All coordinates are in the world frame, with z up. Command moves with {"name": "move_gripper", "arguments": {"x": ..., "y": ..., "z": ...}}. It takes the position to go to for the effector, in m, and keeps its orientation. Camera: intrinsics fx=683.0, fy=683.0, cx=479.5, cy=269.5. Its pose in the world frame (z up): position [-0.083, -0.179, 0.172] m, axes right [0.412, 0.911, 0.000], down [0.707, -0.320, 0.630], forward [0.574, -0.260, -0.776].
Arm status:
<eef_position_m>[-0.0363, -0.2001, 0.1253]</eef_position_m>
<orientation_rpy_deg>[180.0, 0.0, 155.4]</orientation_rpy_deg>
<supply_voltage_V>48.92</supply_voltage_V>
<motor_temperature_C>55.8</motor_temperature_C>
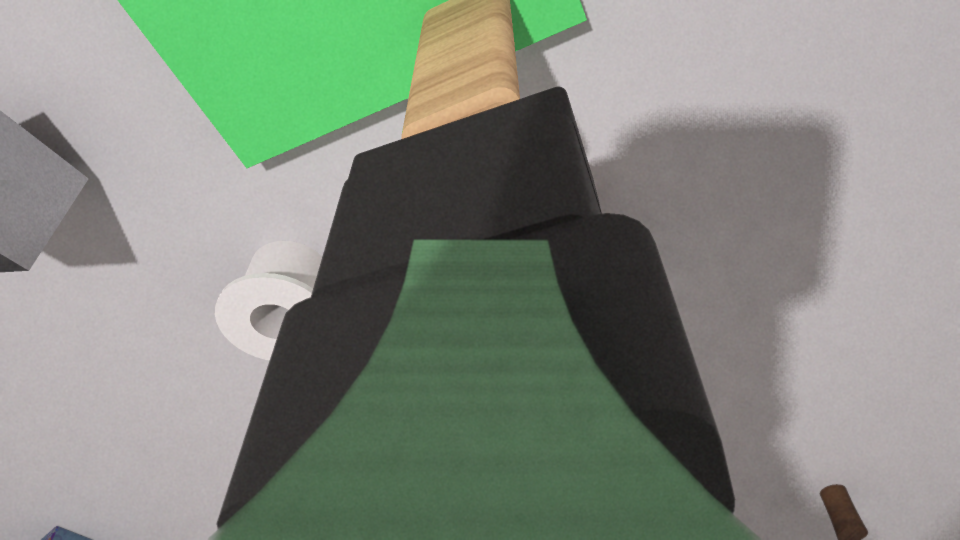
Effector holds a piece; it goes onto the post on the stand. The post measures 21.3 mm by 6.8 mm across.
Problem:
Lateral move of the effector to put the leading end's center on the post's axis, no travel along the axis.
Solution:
{"name": "move_gripper", "arguments": {"x": -0.0362, "y": -0.2030, "z": 0.1253}}

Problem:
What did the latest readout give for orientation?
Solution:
[180.0, 0.0, 155.4]
